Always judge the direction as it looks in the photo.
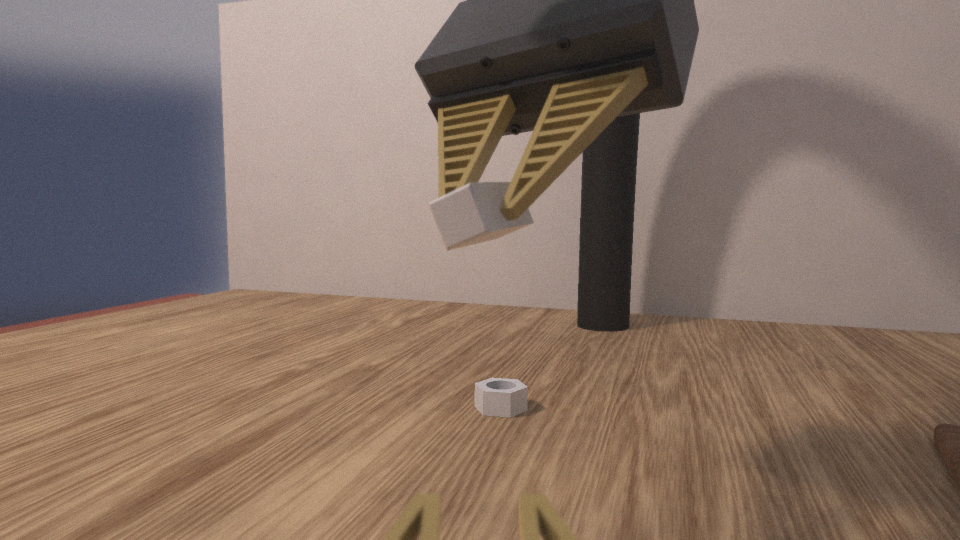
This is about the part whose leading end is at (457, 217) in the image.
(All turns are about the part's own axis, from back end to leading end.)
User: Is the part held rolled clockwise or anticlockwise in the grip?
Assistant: Anticlockwise

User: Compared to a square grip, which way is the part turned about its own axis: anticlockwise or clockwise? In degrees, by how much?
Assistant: Anticlockwise, 17 degrees
